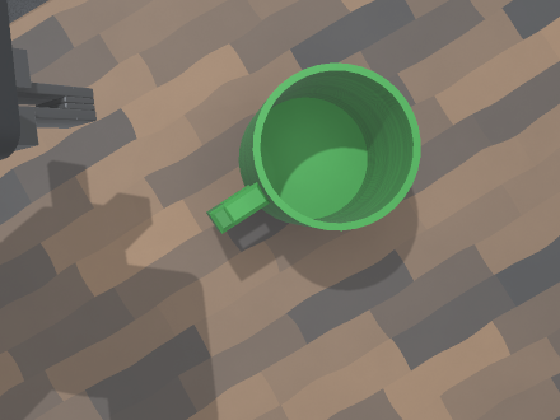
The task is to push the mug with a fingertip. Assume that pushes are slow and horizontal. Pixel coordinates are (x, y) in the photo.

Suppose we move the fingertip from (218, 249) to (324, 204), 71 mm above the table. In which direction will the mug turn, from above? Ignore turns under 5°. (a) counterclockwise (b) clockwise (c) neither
a
